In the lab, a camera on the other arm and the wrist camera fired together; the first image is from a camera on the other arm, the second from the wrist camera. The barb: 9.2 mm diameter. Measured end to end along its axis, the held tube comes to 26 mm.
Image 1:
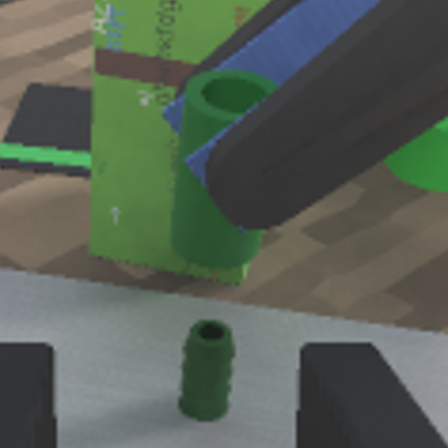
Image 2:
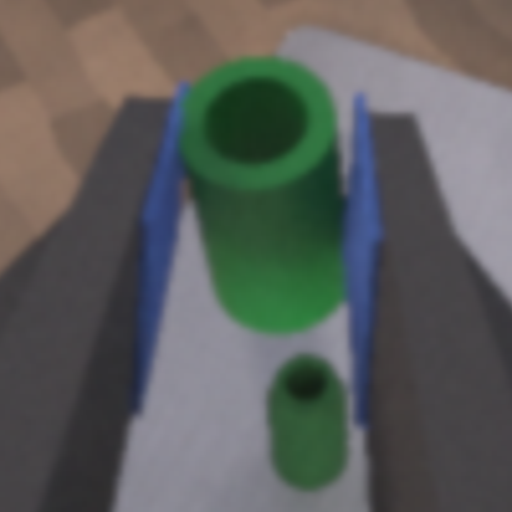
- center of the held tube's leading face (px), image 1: (214, 241)
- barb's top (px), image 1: (211, 332)
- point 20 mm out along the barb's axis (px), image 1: (221, 233)
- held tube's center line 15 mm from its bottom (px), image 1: (225, 161)
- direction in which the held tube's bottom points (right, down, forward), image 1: [-0.07, 0.70, 0.72]
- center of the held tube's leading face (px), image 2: (283, 271)
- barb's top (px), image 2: (306, 383)
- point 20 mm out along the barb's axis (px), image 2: (301, 285)
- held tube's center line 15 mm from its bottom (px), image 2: (268, 189)
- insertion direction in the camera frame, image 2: [-0.01, 0.66, 0.75]
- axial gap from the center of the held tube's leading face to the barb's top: 19.9 mm
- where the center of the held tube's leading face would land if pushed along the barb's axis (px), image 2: (289, 369)
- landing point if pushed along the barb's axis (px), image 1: (204, 340)
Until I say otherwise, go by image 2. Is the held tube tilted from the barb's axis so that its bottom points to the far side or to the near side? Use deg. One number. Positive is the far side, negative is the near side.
1
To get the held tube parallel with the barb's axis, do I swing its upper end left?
no
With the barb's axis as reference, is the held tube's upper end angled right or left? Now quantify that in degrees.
left, 3 degrees
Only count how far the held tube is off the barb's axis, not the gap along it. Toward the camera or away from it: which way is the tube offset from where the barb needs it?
Away
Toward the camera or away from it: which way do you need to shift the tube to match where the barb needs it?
Toward
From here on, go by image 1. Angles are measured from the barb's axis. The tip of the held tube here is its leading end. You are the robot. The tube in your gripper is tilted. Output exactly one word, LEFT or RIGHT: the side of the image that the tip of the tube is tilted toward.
LEFT
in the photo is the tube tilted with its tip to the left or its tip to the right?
left
